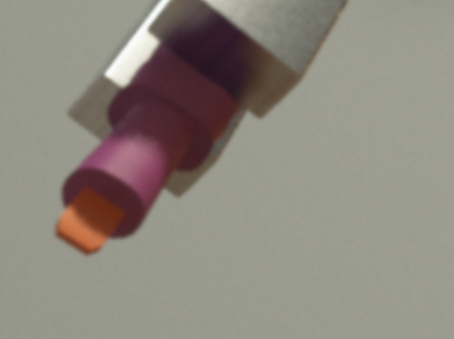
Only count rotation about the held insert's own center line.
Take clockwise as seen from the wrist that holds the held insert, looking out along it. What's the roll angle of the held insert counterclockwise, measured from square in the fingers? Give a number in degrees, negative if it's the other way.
-8
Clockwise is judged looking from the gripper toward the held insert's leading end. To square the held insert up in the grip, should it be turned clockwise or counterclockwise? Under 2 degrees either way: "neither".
counterclockwise
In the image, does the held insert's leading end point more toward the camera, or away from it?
toward
